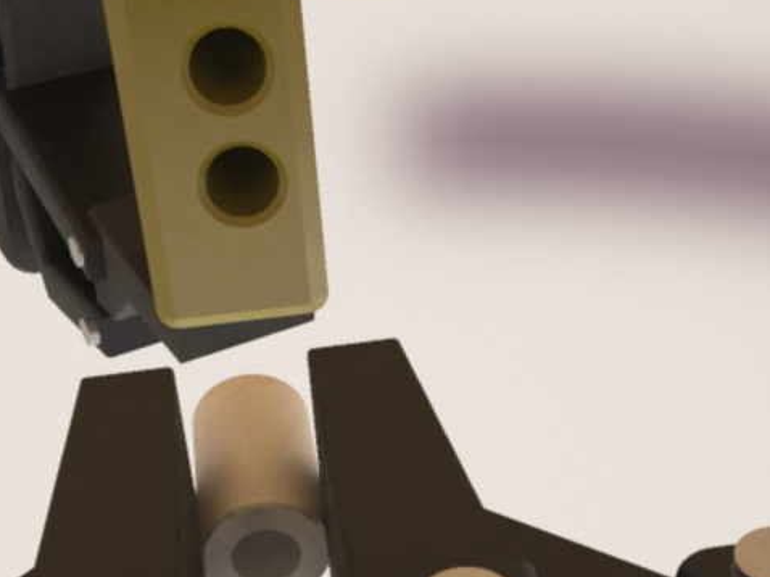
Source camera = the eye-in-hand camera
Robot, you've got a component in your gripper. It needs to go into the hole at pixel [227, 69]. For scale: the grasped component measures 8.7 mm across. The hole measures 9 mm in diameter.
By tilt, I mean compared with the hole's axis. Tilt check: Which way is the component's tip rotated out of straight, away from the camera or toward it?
The tip is rotated 4° toward the camera.
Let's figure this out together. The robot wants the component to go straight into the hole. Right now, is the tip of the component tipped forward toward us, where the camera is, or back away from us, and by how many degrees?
Forward toward us, 4 degrees.
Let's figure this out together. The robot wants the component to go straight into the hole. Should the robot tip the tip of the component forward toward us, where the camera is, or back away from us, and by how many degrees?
Back away from us, 4 degrees.
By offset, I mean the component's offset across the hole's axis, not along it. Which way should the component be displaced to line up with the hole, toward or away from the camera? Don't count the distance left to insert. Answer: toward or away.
toward
